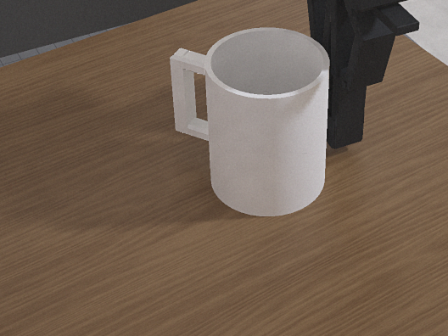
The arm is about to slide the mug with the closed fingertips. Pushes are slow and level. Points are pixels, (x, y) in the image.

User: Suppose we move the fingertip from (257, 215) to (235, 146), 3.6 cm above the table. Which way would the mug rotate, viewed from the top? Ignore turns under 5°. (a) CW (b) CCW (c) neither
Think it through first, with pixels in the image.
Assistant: In the image, it goes mostly up.
The center of mass is at (258, 126).
The push's line passes left of the center of mass.
Pushing up, left of the center of mass, turns it clockwise.
Answer: a
